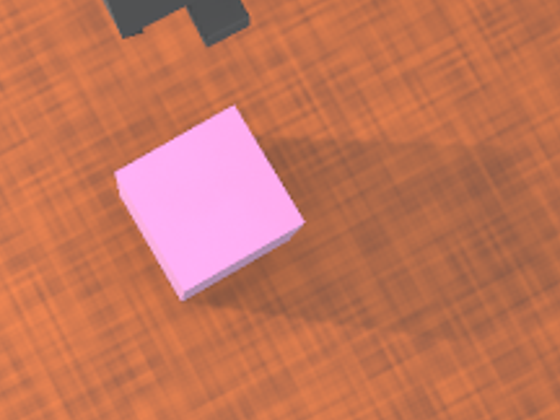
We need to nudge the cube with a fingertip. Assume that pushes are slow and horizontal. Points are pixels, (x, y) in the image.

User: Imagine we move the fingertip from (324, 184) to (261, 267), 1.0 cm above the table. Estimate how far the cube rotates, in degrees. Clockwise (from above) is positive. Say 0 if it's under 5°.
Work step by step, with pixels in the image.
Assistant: In the image, it goes mostly down.
The center of mass is at (206, 208). Projected to the push's height, it's at (205, 213).
The push's line passes right of the center of mass.
Pushing down, right of the center of mass, turns it clockwise.
Answer: 23
